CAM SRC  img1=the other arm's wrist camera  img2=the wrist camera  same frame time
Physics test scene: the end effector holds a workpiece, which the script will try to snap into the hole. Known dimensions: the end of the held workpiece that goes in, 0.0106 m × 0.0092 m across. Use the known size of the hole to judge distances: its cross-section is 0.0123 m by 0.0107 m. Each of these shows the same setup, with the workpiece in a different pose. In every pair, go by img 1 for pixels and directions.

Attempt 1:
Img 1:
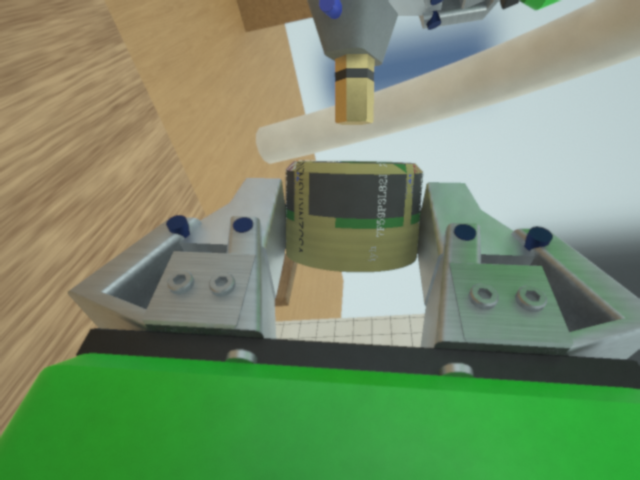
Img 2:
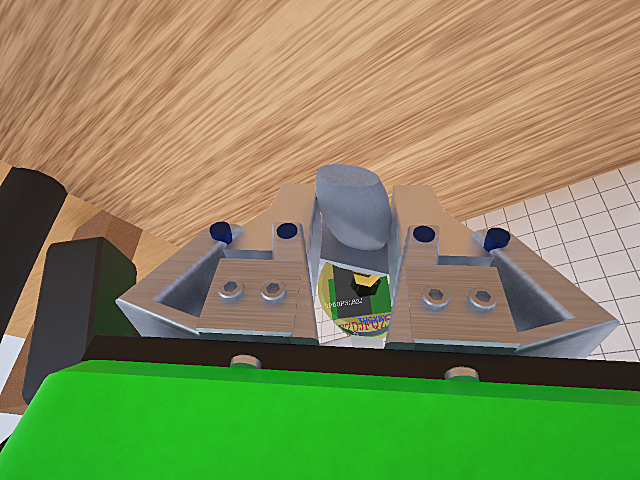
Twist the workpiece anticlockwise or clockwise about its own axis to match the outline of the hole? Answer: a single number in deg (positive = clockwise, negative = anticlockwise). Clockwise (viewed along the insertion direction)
-22.2

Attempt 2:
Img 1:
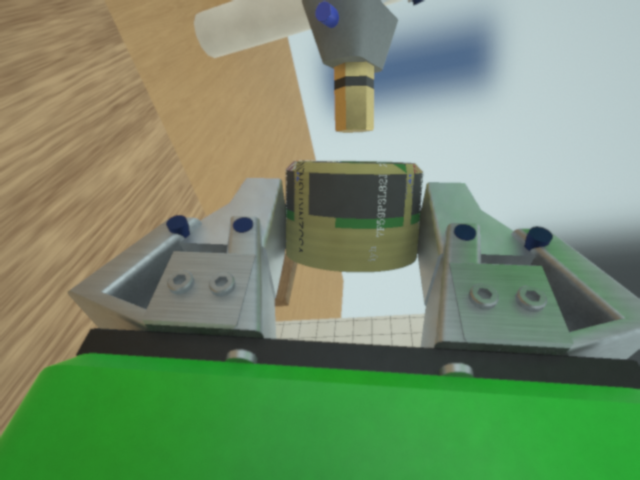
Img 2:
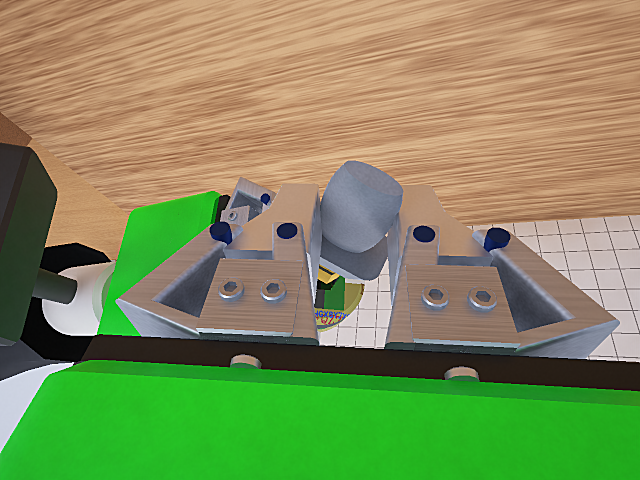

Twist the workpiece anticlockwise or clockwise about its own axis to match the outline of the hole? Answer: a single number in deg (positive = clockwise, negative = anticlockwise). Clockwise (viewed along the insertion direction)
-23.9

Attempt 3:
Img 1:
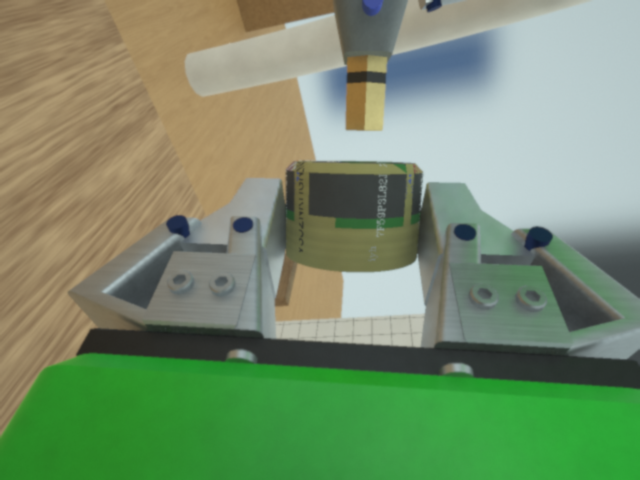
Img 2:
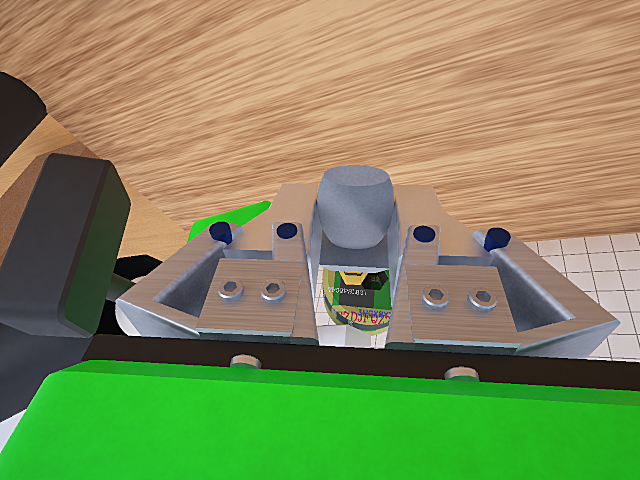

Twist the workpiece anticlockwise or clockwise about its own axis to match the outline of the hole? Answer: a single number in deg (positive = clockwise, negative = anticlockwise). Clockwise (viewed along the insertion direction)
1.4

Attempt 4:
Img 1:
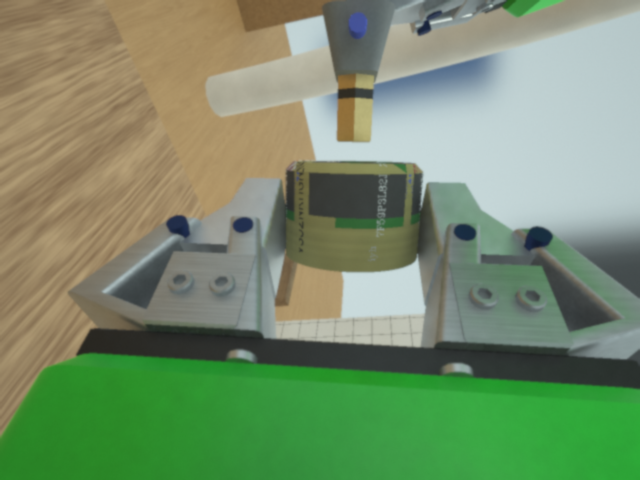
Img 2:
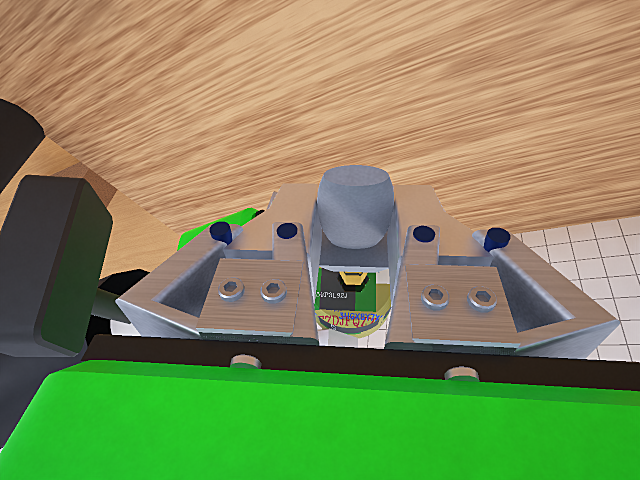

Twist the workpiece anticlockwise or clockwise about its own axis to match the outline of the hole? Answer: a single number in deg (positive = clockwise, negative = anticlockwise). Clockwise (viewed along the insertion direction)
0.0
